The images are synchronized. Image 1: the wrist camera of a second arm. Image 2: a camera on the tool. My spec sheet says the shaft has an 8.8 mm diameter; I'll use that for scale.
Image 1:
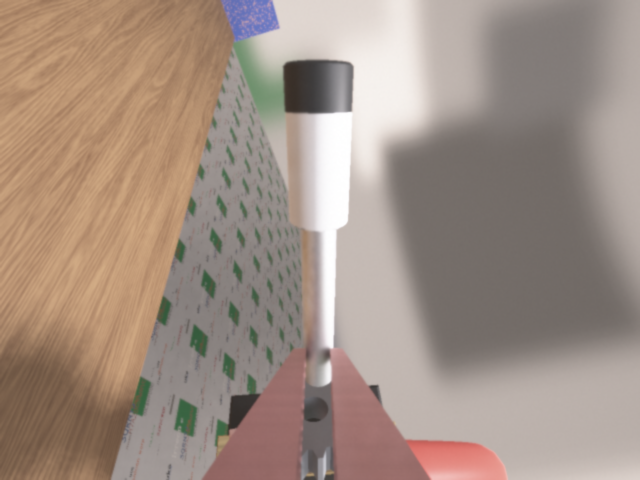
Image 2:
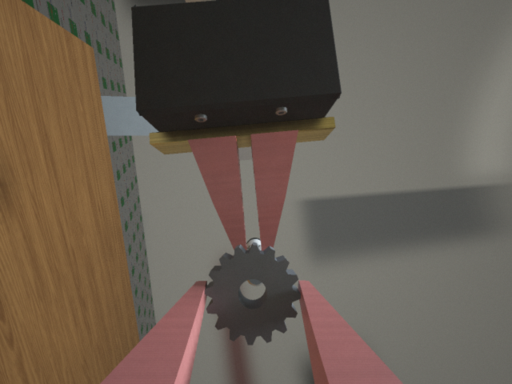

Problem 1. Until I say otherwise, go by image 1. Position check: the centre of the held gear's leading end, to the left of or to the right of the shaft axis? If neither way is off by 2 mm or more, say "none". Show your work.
Leading end at (313, 408), shaft at (318, 377)
Gap along the axis ≈ 14.0 mm
Pushed straight on, it lands at (313, 377)
Its miss has a component of 4.6 px to the left
Scale that way ≈ 3.21 px/mm
Offset = 4.6 / 3.21 = 1.4 mm
=> none
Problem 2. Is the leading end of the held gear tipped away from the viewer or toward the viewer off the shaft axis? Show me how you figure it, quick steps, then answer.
Leading end at (313, 408)
10 mm back along its center line: (313, 430)
If it were straight, that would be at (313, 429)
The difference has a component of 1.3 px toward the viewer
At about 2.79 px/mm, that's 1.3 / 2.79 = 0.5 mm
Its tail end leans asin(0.5 / 10) = 3° that way, so its leading end points away from the viewer
=> away
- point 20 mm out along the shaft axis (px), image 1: (317, 420)
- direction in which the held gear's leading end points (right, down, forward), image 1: [0.00, -0.93, -0.36]
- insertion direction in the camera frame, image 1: [0.00, -0.91, -0.41]
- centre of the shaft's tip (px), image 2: (256, 276)
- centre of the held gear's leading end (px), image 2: (252, 286)
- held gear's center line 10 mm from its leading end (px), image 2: (252, 293)
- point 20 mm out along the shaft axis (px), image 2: (256, 291)
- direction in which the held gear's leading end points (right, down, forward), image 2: [-0.01, 0.11, 0.99]
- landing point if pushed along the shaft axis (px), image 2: (252, 276)
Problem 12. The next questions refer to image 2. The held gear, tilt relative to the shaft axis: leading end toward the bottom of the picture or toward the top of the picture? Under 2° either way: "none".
down
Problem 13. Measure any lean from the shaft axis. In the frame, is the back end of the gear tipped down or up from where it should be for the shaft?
up
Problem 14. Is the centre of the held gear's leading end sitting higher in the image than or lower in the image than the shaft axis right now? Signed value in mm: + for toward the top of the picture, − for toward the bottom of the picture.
0.0
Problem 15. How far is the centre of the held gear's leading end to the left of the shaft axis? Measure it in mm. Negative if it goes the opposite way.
1.4
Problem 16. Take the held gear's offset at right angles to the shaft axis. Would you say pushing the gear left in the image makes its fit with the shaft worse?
Yes
